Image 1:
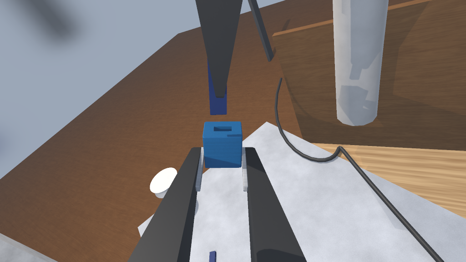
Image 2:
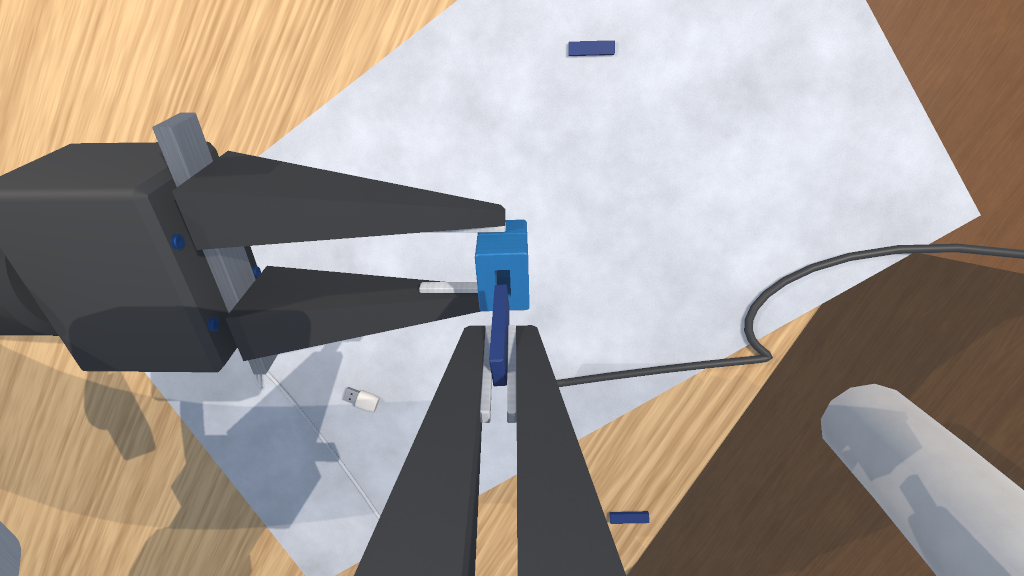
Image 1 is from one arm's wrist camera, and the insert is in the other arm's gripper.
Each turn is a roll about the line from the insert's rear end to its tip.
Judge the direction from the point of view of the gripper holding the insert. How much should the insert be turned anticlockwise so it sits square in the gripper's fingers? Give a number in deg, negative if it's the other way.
-5.0

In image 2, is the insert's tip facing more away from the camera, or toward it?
away

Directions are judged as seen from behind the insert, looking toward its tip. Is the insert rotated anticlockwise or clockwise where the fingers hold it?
anticlockwise

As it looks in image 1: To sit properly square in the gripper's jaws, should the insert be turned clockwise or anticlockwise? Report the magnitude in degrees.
clockwise, 5.0°
